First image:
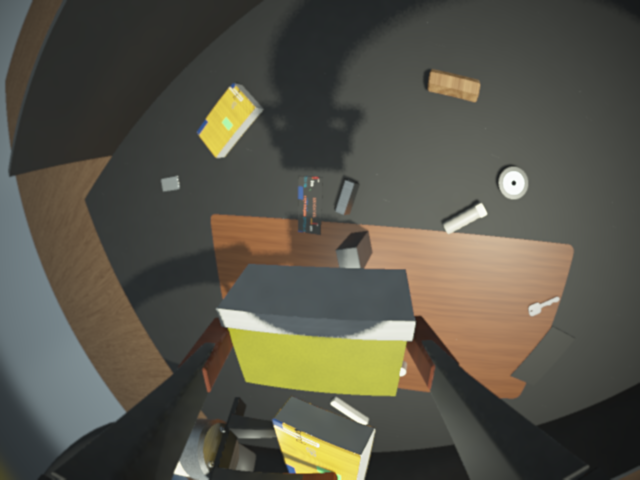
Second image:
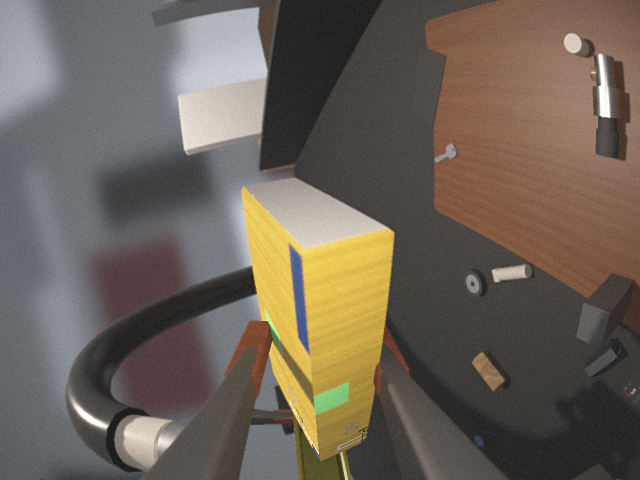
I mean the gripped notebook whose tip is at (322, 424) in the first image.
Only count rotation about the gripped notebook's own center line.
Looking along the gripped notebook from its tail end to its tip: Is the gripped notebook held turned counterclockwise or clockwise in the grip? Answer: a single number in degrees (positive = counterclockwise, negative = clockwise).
24.3
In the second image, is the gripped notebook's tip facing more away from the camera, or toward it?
away
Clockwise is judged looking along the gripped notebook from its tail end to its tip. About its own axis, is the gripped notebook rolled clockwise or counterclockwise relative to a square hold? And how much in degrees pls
24.3° counterclockwise
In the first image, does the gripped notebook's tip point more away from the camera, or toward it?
toward
